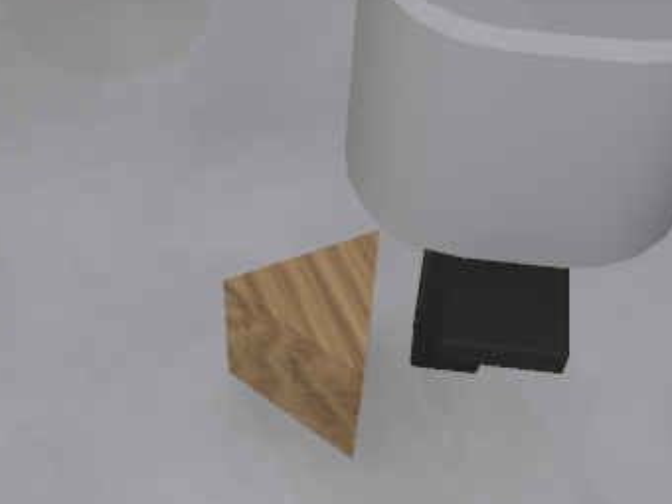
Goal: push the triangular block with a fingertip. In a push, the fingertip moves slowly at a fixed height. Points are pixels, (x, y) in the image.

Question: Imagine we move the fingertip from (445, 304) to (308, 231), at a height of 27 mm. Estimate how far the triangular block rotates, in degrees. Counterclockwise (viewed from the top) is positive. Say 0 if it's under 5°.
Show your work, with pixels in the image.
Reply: In the image, it goes mostly left.
The center of mass is at (318, 341). Projected to the push's height, it's at (319, 325).
The push's line passes above the center of mass.
Pushing left, above the center of mass, turns it counterclockwise.
Answer: 51
